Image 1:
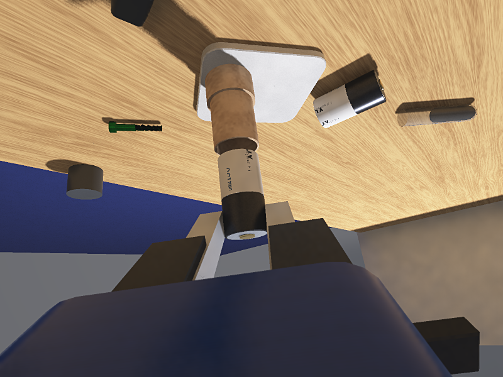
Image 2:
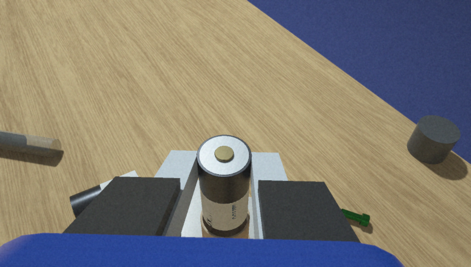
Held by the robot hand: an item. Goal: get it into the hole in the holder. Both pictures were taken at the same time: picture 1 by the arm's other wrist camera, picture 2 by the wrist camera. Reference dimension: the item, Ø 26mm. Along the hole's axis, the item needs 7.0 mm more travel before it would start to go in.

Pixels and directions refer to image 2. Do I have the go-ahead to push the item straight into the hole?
Yes. It's lined up and straight, so guide it straight in.
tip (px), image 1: (238, 158)
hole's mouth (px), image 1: (236, 148)
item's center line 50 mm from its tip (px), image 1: (247, 235)
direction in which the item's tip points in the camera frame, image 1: [-0.12, -0.93, 0.34]
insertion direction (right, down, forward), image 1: [-0.13, -0.93, 0.33]
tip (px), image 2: (224, 209)
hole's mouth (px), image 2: (225, 215)
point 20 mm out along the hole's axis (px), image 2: (224, 197)
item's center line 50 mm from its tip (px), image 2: (224, 154)
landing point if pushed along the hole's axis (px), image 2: (225, 216)
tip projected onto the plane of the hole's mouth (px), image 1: (236, 148)
